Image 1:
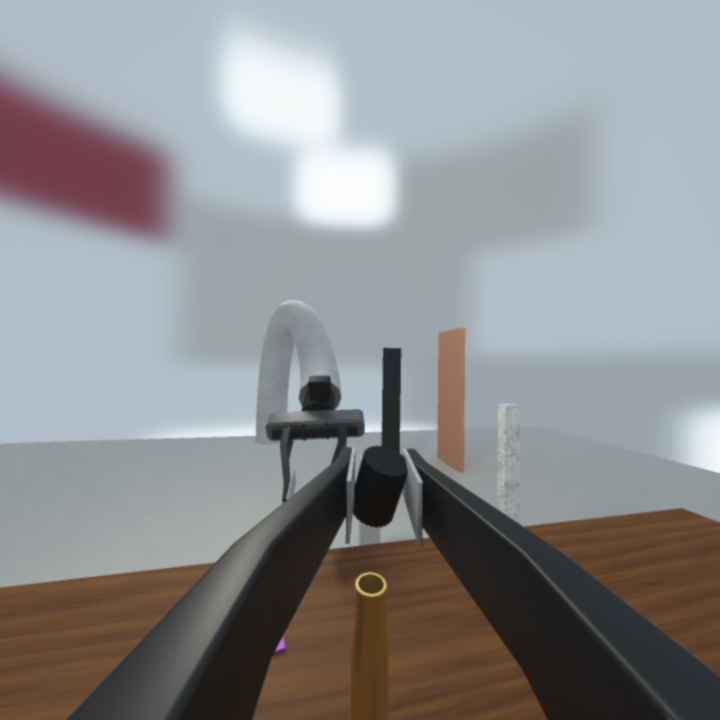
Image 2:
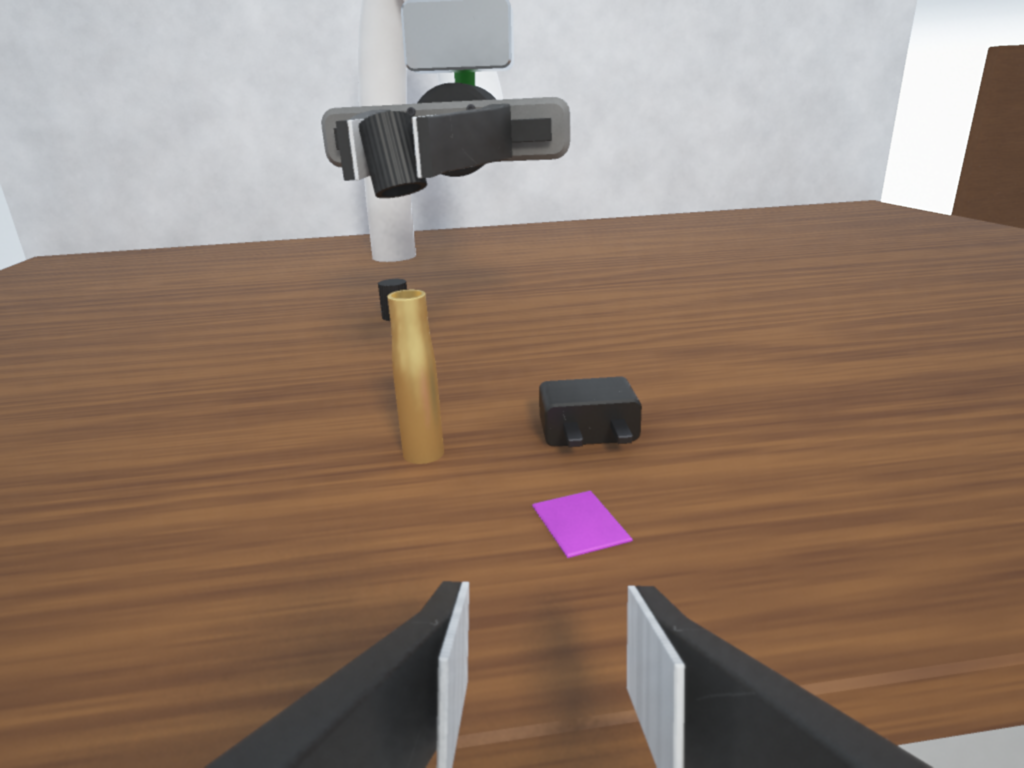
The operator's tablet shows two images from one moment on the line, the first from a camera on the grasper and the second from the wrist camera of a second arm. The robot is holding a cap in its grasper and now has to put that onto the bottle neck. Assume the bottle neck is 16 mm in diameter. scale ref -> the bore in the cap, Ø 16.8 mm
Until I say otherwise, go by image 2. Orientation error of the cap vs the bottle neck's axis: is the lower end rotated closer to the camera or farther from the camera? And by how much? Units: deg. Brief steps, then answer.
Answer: If it were straight, the cap would be seen about 84° from end-on
It's seen about 103° from end-on
Its tail end leans 103 - 84 = 19° farther from the camera, so its lower end points closer to the camera
=> Closer, 19°

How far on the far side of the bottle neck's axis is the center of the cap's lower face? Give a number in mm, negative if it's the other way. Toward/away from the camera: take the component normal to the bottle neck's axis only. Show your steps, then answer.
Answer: Image 2: lower end at (401, 190), bottle neck at (406, 294)
Image 1: lower end at (371, 508), bottle neck at (370, 583)
Let g be the gap along the axis, d the offset away from image 2's camera, and s the offset to the right in image 2
s ≈ 2.4 mm
In image 2 it looks 42.2 mm out along the axis: 0.97 g + 0.26 d = 42.2
In image 1 it looks 28.7 mm out along the axis: 0.8 g - 0.58 d - 0.17 s = 28.7
Solving: g = 41.6 mm, d = 7.2 mm
=> +7.2

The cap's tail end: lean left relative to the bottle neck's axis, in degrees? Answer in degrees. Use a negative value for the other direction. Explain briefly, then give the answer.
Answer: Lower end at (401, 190)
20 mm back along its center line: (389, 141)
If it were straight, that would be at (396, 138)
The difference has a component of 7.0 px left
At about 2.51 px/mm, that's 7.0 / 2.51 = 2.8 mm
Its tail end leans asin(2.8 / 20) = 8° that way, so its lower end points right
=> +8

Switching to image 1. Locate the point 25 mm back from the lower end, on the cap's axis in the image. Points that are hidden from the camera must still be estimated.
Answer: (384, 465)

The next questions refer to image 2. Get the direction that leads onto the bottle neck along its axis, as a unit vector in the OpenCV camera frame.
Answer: [0.04, 0.92, 0.39]

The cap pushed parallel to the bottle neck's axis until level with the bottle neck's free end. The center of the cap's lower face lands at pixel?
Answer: (411, 289)

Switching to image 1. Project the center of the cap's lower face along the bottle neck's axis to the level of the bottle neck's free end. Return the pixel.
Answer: (370, 595)

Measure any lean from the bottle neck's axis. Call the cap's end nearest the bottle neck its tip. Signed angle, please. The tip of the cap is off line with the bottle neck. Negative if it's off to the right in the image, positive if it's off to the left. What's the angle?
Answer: 13°

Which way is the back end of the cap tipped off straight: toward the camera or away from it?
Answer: The back end is tipped toward the camera.

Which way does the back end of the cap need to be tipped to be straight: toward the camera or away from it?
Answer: The back end needs to be tipped away from the camera.
